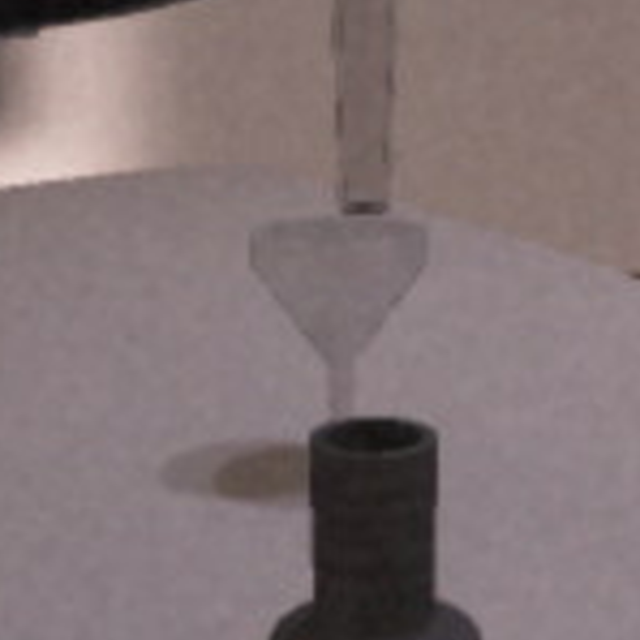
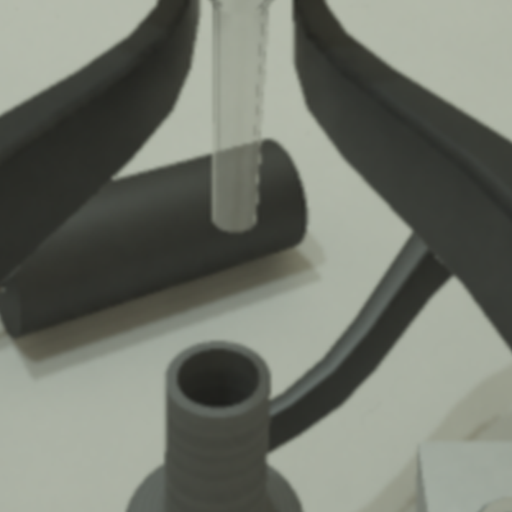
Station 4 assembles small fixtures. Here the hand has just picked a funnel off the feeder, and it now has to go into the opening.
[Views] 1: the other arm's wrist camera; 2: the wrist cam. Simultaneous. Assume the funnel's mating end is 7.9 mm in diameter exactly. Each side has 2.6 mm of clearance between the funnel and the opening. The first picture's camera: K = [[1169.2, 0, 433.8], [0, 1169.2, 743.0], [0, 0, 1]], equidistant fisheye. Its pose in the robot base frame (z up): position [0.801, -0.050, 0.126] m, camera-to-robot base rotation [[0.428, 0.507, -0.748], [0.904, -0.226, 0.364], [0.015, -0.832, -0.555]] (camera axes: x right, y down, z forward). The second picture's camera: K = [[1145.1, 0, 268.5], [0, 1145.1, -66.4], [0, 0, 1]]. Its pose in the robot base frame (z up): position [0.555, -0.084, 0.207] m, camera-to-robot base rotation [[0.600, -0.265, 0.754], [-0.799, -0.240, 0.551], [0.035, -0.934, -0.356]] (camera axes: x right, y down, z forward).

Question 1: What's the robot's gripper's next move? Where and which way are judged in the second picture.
It's lined up and straight, so slide it straight in.
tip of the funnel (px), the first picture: [364, 211]
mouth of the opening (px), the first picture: [373, 435]
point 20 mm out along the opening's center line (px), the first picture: [372, 284]
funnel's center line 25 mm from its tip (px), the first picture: [364, 6]
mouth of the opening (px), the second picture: [218, 377]
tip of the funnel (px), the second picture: [234, 219]
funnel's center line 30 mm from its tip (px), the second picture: [239, 35]
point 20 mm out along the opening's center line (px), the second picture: [220, 271]
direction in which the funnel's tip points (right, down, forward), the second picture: [-0.04, 0.93, 0.36]
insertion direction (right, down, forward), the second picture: [-0.04, 0.93, 0.36]
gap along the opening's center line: 29.4 mm
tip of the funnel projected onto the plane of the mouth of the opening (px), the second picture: [229, 377]
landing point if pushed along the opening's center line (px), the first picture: [365, 439]
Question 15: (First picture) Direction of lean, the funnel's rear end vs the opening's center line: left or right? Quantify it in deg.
0.0 degrees
